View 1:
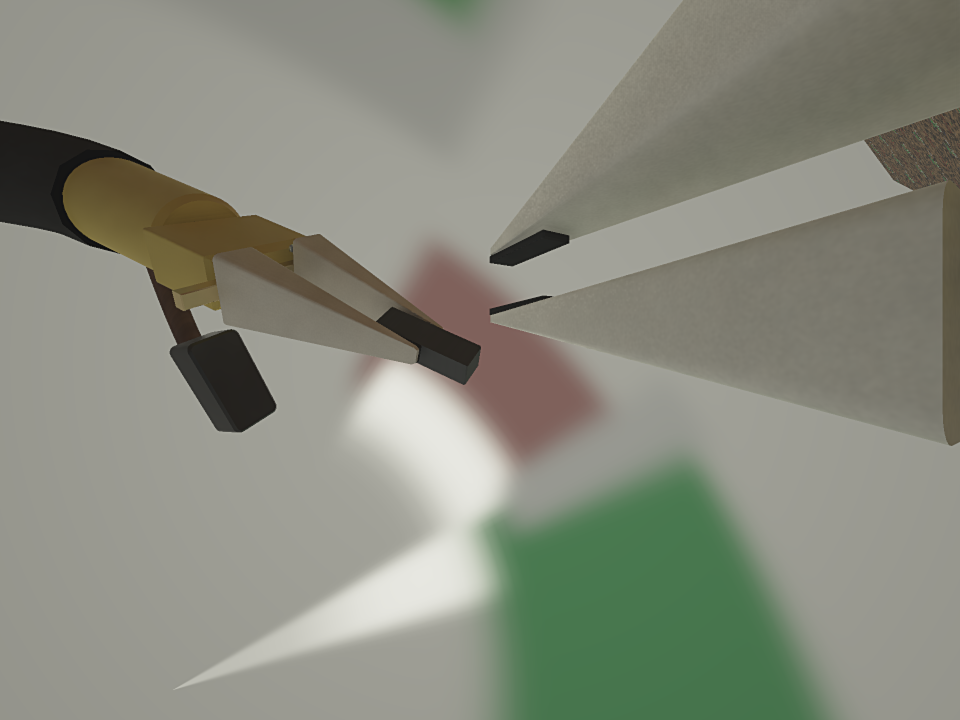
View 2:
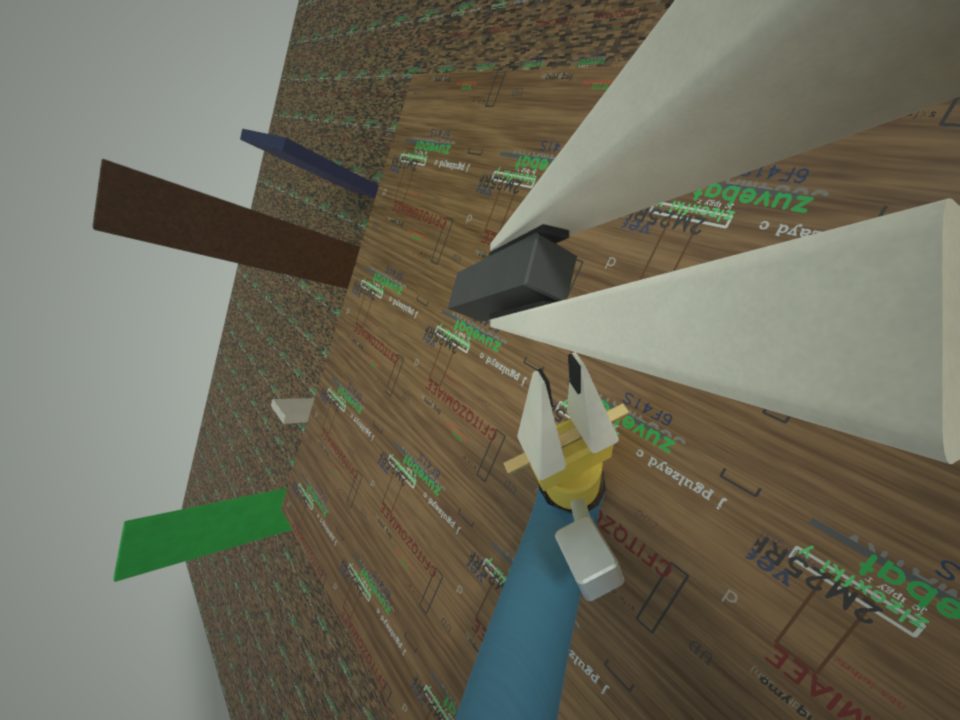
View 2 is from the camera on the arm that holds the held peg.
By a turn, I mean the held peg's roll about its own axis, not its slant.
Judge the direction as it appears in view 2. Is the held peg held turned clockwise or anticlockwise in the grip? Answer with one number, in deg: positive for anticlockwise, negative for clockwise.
-17

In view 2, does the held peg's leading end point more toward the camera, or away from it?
away
